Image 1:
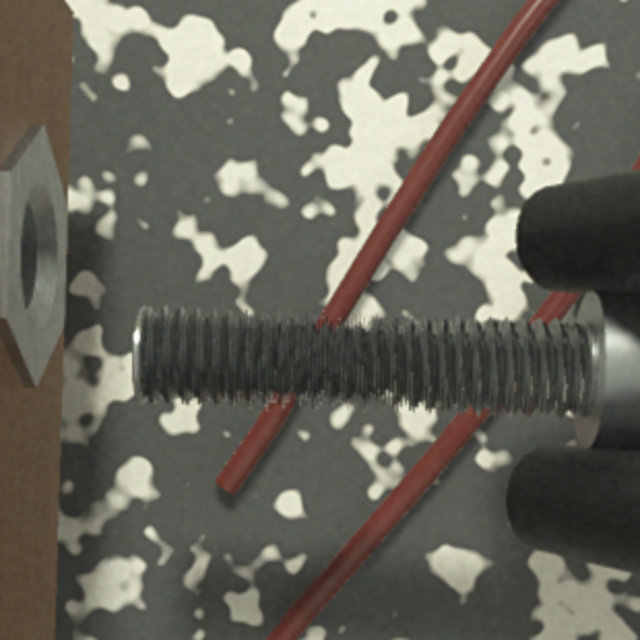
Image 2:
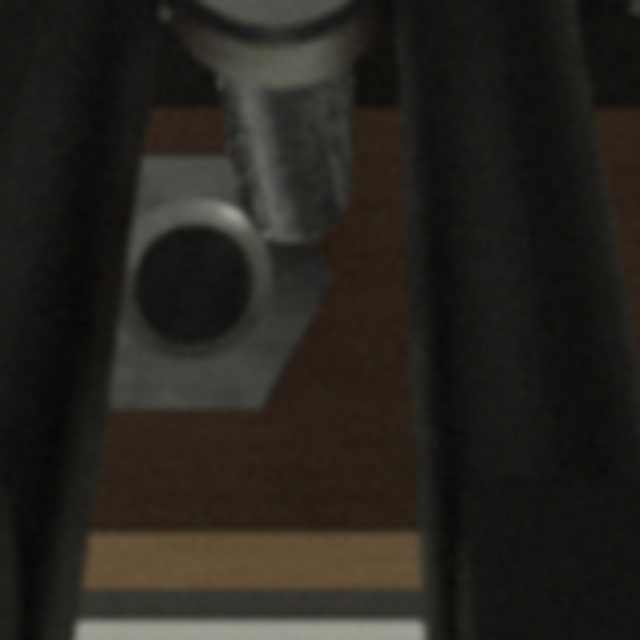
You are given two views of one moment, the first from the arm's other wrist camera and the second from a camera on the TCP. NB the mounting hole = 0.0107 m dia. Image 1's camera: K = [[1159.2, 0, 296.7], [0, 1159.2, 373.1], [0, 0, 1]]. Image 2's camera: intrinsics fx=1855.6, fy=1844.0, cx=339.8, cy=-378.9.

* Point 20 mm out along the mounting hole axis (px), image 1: (250, 262)
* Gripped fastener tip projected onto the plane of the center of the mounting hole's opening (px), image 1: (50, 352)
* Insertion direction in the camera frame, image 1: [-1.00, -0.03, 0.03]
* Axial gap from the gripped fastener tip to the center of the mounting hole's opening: 9 mm
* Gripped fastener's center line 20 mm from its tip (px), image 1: (341, 361)
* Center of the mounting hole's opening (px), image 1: (40, 256)
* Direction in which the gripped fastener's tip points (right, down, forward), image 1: [-1.00, -0.03, 0.03]
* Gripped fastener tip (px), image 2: (293, 186)
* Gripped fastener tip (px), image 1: (139, 355)
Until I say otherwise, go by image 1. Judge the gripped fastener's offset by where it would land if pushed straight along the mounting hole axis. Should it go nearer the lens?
Yes
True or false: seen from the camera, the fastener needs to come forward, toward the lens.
True
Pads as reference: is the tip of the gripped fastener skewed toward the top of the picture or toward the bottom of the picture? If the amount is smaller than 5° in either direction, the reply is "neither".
neither
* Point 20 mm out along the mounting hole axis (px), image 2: (175, 208)
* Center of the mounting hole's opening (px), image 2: (191, 277)
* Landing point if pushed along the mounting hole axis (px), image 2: (295, 218)
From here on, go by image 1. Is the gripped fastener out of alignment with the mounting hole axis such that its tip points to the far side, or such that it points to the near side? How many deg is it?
0°
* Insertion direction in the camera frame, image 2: [0.00, 0.57, 0.82]
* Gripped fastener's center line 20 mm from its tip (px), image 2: (288, 104)
